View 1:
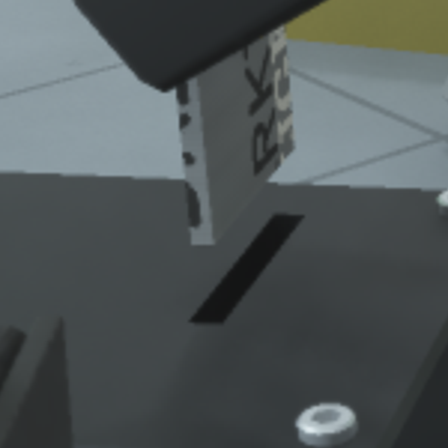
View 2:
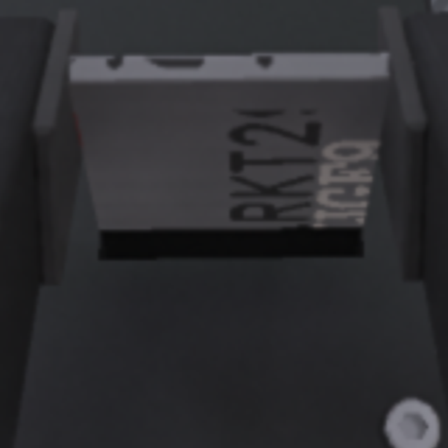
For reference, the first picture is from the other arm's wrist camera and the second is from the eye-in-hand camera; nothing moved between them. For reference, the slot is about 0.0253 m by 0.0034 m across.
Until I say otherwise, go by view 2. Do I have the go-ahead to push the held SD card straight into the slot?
Yes. It's lined up and straight, so guide it straight in.
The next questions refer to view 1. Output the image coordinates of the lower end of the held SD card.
[246, 195]
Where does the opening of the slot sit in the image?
[249, 266]
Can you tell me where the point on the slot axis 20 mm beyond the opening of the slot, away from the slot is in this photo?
[231, 72]
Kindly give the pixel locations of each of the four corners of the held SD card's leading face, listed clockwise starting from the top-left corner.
[275, 149], [295, 150], [213, 247], [191, 246]
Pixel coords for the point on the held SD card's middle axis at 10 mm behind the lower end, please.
[237, 97]
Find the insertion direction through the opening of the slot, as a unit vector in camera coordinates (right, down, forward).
[0.05, 0.95, 0.31]
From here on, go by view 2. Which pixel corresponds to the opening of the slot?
[231, 241]
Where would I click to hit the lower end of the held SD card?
[230, 217]
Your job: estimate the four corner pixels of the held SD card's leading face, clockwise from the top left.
[100, 207], [361, 205], [362, 227], [99, 230]
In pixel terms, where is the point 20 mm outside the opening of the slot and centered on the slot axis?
[229, 162]
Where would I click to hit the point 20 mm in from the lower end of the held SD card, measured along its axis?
[229, 131]
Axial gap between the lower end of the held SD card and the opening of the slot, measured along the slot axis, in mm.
7 mm
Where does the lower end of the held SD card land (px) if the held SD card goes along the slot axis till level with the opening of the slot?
[231, 244]
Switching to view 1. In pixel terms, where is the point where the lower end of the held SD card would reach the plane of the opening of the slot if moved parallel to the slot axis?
[252, 266]
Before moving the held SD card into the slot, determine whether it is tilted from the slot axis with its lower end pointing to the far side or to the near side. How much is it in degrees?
0°
